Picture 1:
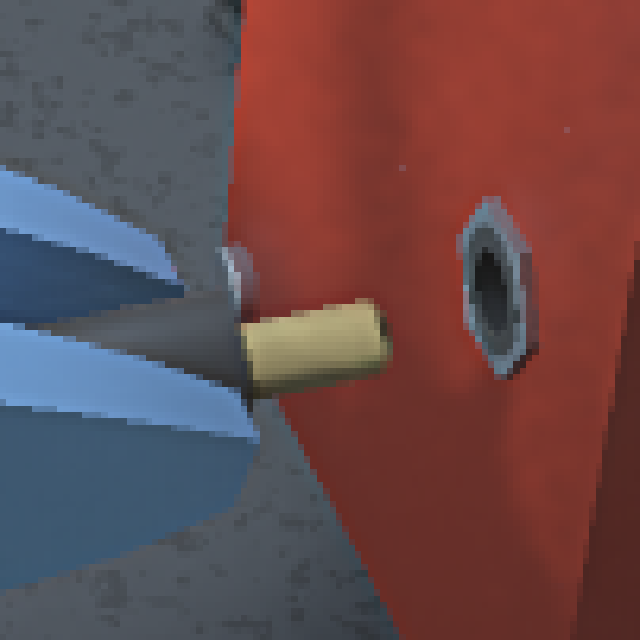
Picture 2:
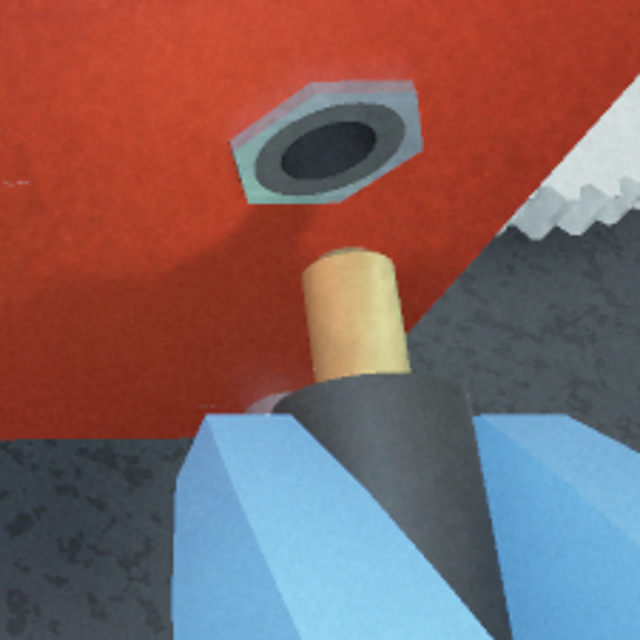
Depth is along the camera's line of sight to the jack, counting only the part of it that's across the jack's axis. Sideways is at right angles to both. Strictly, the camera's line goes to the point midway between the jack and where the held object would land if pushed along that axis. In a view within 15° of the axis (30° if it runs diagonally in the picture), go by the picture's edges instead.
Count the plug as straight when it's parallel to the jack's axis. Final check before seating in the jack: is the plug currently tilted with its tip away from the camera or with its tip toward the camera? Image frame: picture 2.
It is tilted with its tip 3° toward the camera.
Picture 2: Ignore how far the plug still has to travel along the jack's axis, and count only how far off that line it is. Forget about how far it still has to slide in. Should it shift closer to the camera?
Yes
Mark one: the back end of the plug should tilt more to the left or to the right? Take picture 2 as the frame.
right
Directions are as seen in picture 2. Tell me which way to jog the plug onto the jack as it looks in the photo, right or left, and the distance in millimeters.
Right, 1 millimeter
